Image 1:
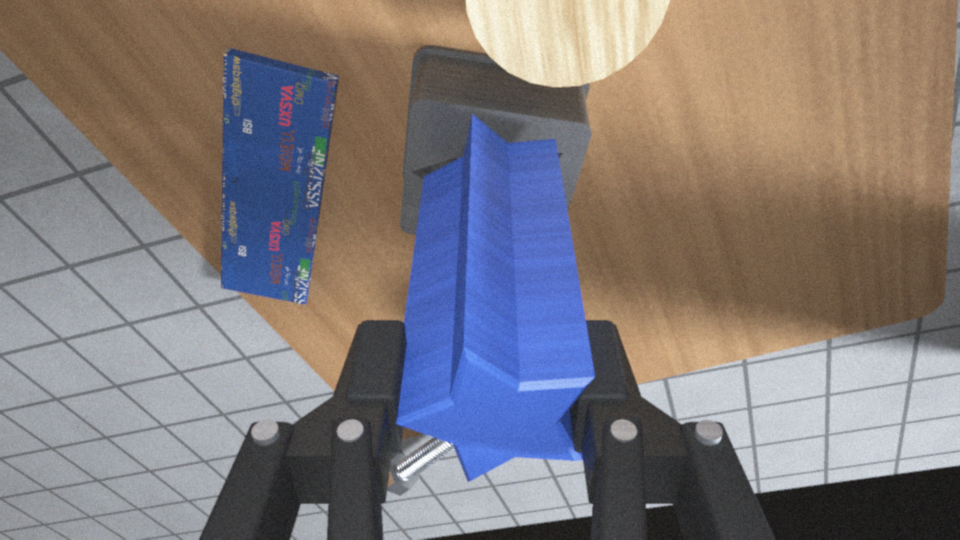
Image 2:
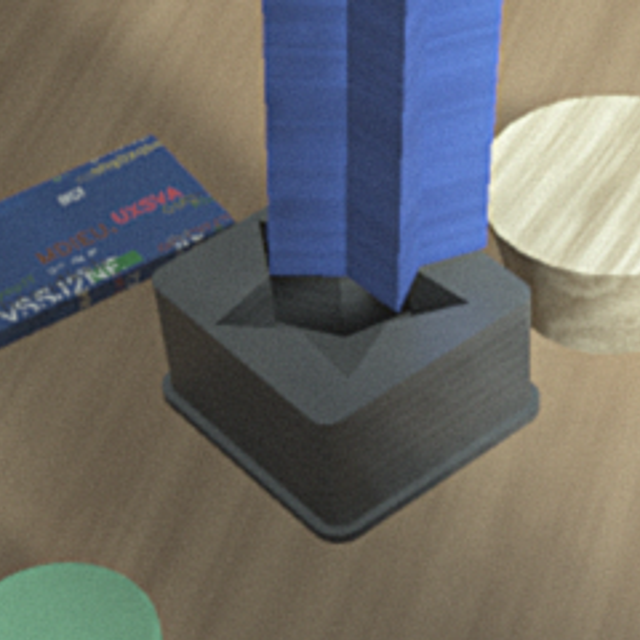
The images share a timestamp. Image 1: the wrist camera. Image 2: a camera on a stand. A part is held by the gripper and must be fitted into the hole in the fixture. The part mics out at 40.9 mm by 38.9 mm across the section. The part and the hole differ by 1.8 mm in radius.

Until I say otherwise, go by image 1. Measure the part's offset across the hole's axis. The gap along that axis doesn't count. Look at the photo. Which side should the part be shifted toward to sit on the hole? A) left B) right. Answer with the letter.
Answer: A
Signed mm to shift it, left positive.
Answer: 1.6 mm
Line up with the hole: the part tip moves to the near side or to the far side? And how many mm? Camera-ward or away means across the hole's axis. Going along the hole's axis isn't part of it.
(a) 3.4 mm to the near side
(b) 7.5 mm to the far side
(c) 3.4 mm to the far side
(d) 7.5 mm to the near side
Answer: b
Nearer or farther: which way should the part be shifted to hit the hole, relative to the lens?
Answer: Farther
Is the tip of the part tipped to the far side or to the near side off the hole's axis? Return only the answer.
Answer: Far side
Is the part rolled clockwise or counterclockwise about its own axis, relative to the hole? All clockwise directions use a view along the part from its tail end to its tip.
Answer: Counterclockwise
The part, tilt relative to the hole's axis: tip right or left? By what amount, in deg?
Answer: 1° left
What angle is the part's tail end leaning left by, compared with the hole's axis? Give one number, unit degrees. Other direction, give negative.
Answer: -1
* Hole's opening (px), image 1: [490, 182]
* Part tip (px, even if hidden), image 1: [495, 174]
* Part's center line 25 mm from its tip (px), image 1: [496, 221]
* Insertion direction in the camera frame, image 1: [0.01, -0.70, 0.71]
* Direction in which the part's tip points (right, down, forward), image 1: [0.00, -0.63, 0.78]
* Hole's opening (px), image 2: [339, 285]
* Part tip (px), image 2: [370, 243]
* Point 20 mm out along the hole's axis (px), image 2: [332, 202]
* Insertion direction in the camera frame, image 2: [0.02, 0.61, 0.79]
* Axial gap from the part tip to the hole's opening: 5.9 mm
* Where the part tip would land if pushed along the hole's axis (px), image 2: [372, 267]
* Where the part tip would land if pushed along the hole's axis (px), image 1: [495, 163]
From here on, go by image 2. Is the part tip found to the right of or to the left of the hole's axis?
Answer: Right
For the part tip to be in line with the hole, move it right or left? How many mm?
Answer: 6.4 mm left
